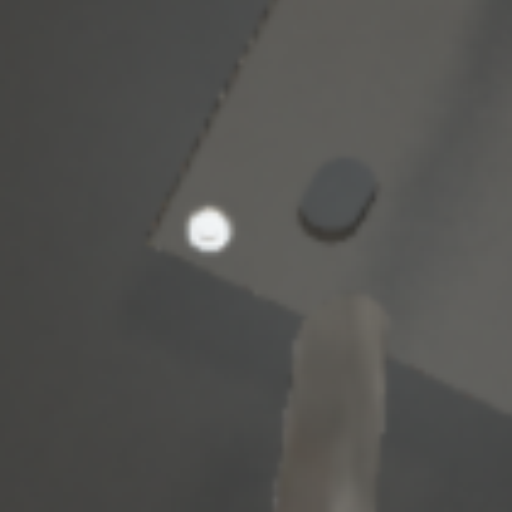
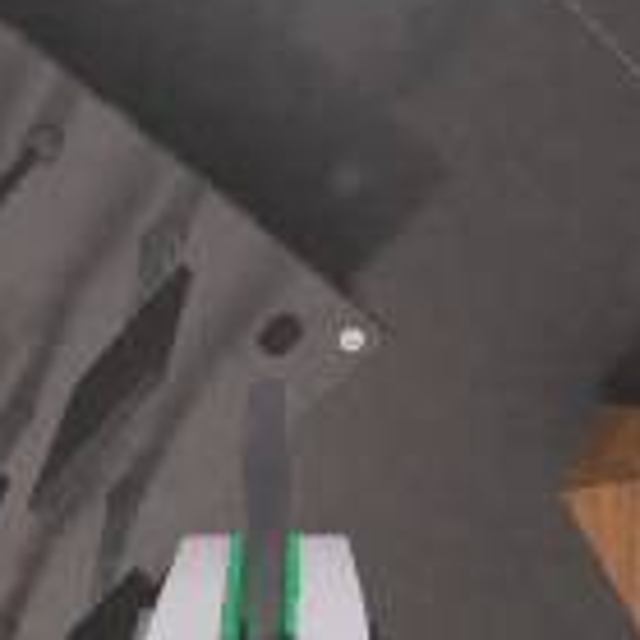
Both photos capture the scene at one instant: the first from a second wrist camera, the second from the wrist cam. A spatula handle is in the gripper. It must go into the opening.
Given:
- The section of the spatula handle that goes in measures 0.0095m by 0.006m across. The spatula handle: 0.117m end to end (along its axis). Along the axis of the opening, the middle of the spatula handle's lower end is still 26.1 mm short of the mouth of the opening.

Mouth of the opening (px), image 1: (337, 200)
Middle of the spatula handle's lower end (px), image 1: (344, 311)
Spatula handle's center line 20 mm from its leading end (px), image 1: (334, 414)
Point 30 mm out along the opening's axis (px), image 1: (327, 321)
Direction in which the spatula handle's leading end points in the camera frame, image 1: [0.02, -0.59, 0.80]
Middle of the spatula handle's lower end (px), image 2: (269, 387)
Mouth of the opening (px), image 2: (280, 334)
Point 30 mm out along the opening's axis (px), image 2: (275, 402)
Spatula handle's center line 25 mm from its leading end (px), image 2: (267, 451)
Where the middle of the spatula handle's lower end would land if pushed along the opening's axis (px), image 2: (274, 329)
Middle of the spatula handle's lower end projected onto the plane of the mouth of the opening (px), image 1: (351, 207)

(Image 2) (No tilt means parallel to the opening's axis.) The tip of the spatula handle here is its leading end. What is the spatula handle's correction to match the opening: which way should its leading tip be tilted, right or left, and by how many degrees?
Right, 2 degrees

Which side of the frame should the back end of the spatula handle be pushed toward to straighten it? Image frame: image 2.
Left

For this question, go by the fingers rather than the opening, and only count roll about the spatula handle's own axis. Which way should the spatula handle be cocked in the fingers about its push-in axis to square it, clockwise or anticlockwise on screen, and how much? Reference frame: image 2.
clockwise, 12°

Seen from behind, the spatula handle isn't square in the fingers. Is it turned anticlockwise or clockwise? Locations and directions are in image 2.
anticlockwise

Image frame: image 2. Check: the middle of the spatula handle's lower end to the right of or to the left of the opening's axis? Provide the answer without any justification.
Left

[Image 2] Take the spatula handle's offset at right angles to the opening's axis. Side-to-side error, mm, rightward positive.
-1.4 mm

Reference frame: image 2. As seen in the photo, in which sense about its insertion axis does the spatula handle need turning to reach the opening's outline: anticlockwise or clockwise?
anticlockwise

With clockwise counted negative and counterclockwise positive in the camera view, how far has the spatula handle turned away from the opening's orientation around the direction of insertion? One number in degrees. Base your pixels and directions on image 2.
-36°

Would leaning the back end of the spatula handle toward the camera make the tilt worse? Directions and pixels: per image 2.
Yes

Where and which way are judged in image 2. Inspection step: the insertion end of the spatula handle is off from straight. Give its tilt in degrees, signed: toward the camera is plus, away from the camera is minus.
-2°
